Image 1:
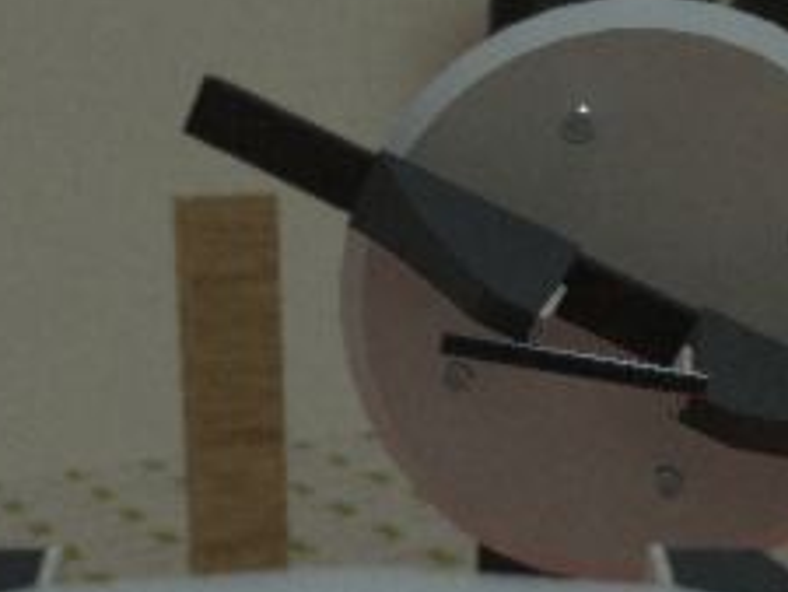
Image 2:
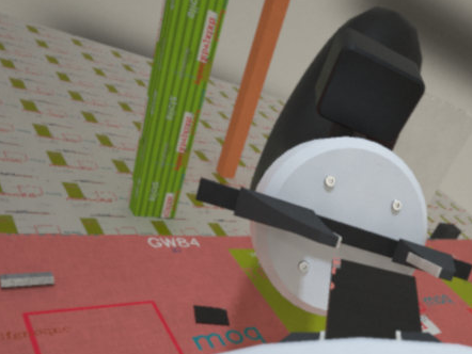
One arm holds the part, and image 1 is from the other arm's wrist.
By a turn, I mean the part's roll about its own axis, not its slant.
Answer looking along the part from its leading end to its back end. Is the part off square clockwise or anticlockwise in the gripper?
Anticlockwise
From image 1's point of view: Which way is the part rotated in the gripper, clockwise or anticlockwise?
Anticlockwise
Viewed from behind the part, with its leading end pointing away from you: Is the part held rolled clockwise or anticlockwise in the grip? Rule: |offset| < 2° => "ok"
Clockwise
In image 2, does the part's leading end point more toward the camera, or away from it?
Away
